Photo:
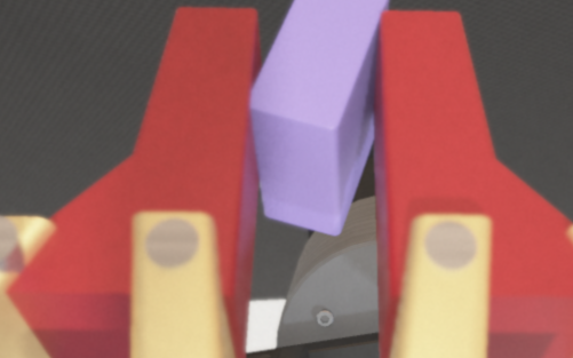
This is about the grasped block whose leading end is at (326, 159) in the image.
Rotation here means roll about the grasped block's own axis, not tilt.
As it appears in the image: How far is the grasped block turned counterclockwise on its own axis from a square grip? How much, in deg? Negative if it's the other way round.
-17
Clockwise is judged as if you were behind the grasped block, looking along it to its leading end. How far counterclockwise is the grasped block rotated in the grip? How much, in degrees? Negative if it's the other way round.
-17
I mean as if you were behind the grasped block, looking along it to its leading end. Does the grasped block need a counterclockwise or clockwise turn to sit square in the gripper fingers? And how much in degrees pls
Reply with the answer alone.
counterclockwise, 17°
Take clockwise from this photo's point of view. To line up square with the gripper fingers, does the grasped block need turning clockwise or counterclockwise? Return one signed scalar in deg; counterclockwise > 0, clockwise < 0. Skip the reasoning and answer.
+17
